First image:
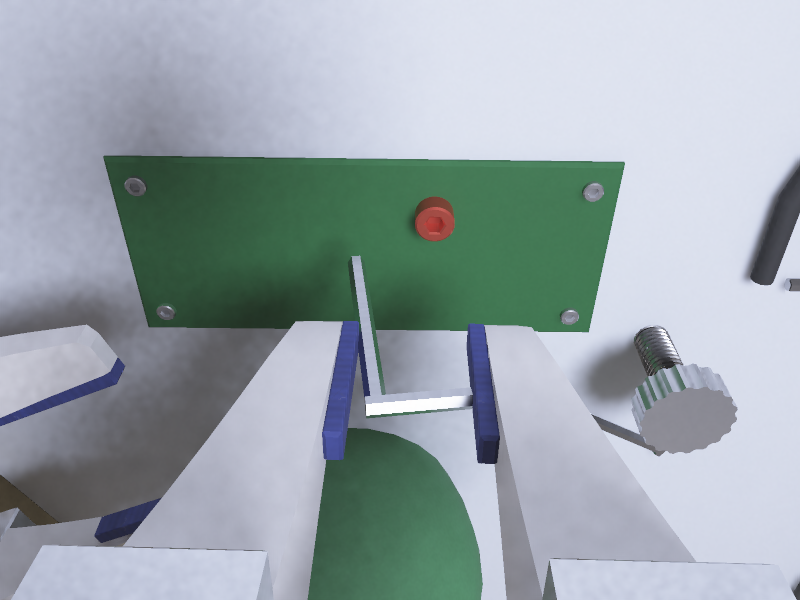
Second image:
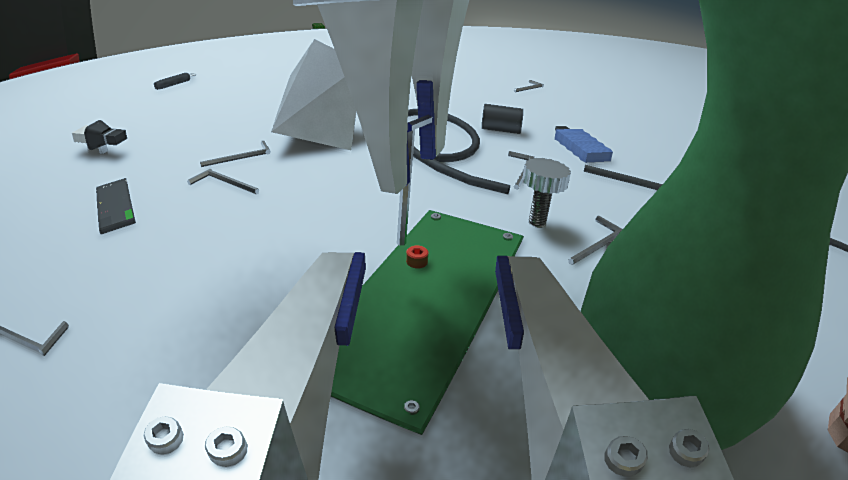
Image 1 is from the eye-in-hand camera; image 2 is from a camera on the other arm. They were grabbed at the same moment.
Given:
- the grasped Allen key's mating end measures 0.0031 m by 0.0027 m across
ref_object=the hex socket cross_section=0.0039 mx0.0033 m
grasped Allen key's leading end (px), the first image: (356, 261)
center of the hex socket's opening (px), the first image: (434, 225)
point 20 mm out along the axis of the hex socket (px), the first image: (438, 284)
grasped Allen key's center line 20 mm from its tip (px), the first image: (365, 328)
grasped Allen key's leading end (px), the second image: (401, 243)
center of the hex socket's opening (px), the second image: (417, 251)
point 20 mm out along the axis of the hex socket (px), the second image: (420, 201)
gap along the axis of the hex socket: 12 mm
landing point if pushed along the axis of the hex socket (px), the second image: (400, 274)
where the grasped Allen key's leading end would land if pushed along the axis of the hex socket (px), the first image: (360, 227)
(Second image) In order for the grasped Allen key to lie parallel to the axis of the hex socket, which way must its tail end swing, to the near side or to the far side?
near side
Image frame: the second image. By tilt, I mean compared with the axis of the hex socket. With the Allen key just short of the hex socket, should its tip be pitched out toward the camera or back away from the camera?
Back away from the camera
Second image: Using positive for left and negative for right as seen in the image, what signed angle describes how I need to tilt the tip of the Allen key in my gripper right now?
-2°
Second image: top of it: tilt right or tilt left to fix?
left
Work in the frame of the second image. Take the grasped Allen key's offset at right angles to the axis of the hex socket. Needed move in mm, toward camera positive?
-14 mm
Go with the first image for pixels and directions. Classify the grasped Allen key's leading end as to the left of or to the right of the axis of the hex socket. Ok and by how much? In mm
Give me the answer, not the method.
15 mm left
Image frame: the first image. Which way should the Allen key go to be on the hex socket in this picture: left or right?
right
